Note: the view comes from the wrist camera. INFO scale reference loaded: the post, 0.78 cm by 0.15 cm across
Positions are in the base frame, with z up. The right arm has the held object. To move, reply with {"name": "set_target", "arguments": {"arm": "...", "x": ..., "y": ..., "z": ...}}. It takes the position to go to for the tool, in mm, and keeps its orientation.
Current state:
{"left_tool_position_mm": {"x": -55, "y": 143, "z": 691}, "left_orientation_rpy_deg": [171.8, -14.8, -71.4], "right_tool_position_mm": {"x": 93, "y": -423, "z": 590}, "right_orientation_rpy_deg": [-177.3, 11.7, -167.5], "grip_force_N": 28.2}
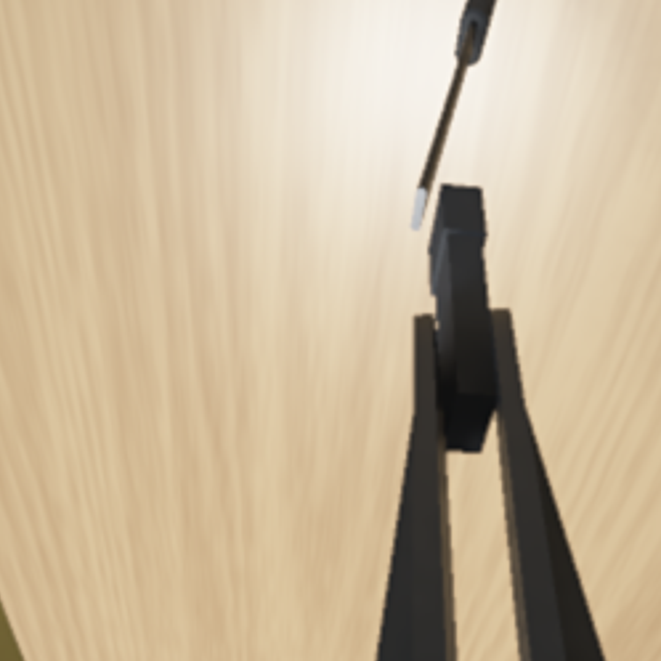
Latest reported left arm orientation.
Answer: [171.8, -14.8, -71.4]
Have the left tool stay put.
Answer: {"name": "set_target", "arguments": {"arm": "left", "x": -55, "y": 143, "z": 691}}
